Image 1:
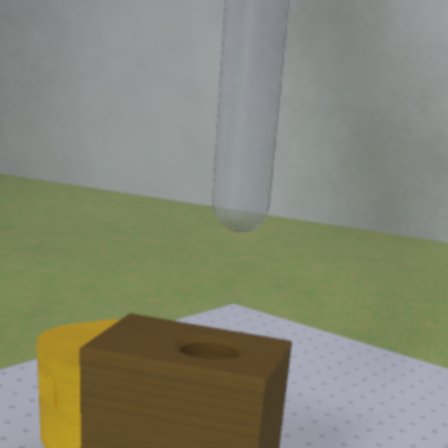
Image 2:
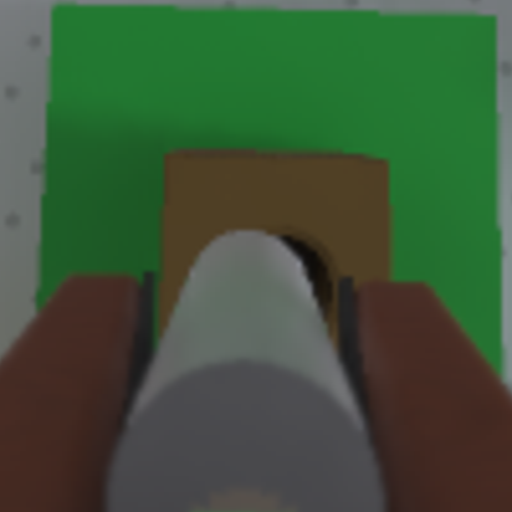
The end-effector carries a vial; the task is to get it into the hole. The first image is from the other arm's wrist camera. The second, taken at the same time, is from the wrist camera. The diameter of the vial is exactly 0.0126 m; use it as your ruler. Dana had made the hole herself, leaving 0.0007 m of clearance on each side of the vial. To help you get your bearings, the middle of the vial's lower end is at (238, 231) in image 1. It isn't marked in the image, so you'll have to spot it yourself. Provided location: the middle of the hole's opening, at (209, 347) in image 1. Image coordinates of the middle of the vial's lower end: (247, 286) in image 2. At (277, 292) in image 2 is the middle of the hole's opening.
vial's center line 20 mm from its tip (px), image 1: (246, 132)
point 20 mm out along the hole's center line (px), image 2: (281, 315)
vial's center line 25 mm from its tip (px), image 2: (247, 321)
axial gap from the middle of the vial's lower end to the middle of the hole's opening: 26.0 mm
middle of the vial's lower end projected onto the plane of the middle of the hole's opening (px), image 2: (247, 261)
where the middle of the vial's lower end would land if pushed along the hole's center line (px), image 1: (229, 344)
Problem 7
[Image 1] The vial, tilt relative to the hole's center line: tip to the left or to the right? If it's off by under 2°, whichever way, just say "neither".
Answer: neither
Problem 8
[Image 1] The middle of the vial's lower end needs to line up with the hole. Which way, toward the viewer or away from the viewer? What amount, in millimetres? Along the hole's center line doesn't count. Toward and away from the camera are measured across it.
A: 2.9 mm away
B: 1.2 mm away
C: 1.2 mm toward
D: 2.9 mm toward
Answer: D
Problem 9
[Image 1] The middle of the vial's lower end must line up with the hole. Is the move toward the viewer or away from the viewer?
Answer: toward
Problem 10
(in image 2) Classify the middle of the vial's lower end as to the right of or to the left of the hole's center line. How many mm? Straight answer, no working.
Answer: 3.8 mm left
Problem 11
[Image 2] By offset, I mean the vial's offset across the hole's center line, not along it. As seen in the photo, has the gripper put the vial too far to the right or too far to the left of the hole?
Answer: It has put it too far to the left.
